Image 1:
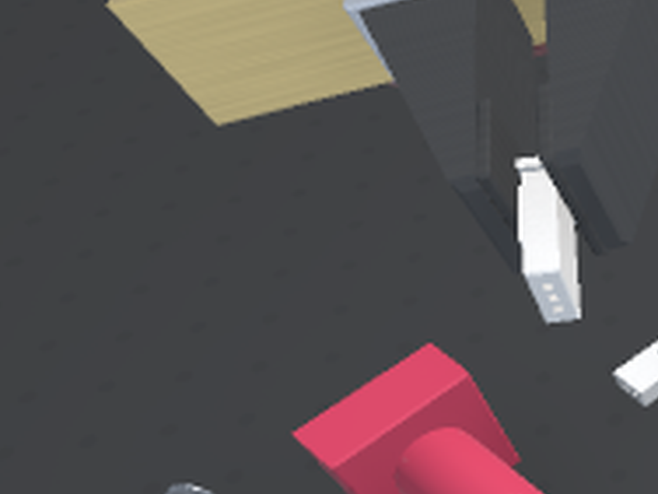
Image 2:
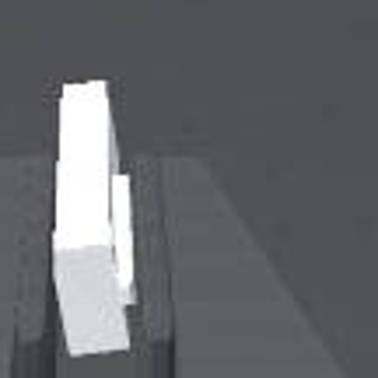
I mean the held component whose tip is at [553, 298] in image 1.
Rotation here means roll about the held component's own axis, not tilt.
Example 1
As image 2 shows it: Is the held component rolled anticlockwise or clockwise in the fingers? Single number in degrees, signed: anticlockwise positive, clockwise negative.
9
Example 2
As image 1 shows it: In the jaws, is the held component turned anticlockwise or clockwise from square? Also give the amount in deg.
9 degrees clockwise
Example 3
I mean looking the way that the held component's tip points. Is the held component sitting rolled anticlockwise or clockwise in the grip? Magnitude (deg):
9 degrees anticlockwise
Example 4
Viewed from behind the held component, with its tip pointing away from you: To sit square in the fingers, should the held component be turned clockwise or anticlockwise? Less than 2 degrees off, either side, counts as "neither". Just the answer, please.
clockwise
